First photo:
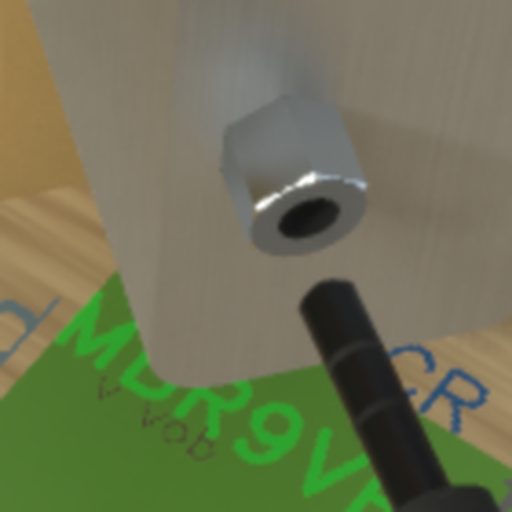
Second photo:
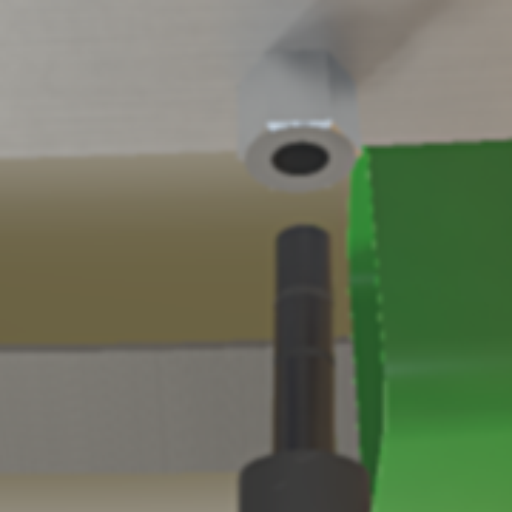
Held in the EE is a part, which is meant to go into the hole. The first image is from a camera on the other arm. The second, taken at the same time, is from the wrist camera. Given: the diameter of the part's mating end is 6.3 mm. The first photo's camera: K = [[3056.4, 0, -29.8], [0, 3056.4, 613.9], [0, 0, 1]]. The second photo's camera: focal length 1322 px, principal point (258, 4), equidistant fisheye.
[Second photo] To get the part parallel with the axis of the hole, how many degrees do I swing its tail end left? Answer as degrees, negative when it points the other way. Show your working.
Tip at (303, 235)
30 mm back along its center line: (303, 479)
If it were straight, that would be at (315, 487)
The difference has a component of 11.5 px left
At about 10.34 px/mm, that's 11.5 / 10.34 = 1.1 mm
Its tail end leans asin(1.1 / 30) = 2° that way, so its tip points right
Answer: -2

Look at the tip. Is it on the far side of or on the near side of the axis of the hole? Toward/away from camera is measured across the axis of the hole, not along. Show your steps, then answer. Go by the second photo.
The second photo: tip at (303, 235), hole at (300, 159)
The first photo: tip at (323, 292), hole at (308, 218)
Let g be the gap along the axis, d the offset away from the second photo's camera, and s the offset to the right in the second photo
s ≈ -0.1 mm
In the second photo it looks 8.4 mm out along the axis: 0.8 g + 0.6 d = 8.4
In the first photo it looks -1.2 mm across the axis (right is positive): -0.96 d - 0.28 s = -1.2
Solving: g = 9.5 mm, d = 1.3 mm
Answer: far side

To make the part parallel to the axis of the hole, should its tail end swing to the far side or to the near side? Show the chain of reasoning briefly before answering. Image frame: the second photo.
If it were straight, the part would be seen about 56° from end-on
It's seen about 53° from end-on
Its tail end leans 56 - 53 = 3° to the near side, so its tip points to the far side
Answer: far side
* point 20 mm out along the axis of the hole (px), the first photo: (367, 372)
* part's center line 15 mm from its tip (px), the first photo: (377, 405)
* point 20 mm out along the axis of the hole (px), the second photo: (308, 311)
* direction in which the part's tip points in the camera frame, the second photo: [0.02, -0.68, 0.73]
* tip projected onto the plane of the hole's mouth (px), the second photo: (300, 165)
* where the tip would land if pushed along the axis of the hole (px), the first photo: (296, 220)
